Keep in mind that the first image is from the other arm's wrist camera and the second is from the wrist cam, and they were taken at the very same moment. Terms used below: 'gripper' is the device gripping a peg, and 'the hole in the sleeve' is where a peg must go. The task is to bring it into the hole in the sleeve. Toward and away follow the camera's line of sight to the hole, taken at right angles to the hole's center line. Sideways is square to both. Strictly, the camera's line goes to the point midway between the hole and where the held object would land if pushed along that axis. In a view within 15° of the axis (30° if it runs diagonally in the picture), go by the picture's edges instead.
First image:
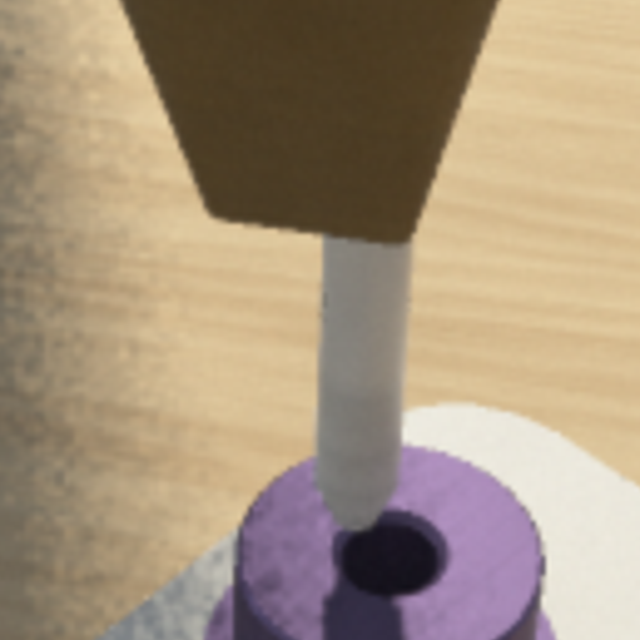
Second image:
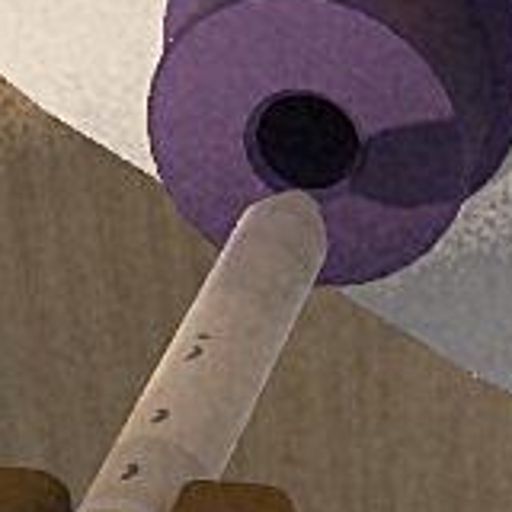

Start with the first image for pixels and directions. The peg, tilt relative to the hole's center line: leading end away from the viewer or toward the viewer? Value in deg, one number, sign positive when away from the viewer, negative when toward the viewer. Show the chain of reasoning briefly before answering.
Leading end at (354, 514)
20 mm back along its center line: (366, 277)
If it were straight, that would be at (371, 287)
The difference has a component of 9.3 px away from the viewer
At about 11.89 px/mm, that's 9.3 / 11.89 = 0.8 mm
Its rear end leans asin(0.8 / 20) = 2° that way, so its leading end points toward the viewer
=> -2
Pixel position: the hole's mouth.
(390, 553)
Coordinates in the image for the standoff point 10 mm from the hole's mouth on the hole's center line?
(399, 446)
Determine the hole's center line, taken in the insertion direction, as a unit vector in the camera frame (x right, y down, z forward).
[0.00, 0.58, 0.81]
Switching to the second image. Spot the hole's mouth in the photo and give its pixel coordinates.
(305, 147)
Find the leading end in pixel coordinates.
(297, 211)
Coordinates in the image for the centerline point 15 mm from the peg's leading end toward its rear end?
(224, 351)
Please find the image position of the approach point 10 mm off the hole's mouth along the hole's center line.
(265, 230)
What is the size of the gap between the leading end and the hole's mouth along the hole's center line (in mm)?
3.3 mm
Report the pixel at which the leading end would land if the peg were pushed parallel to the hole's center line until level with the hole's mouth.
(309, 183)
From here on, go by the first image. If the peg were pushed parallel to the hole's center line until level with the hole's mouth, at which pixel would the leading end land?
(352, 548)
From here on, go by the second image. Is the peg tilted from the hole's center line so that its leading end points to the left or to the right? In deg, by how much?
right, 1°
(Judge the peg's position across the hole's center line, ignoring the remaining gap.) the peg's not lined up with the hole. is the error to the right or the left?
to the right
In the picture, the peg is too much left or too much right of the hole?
Too much right
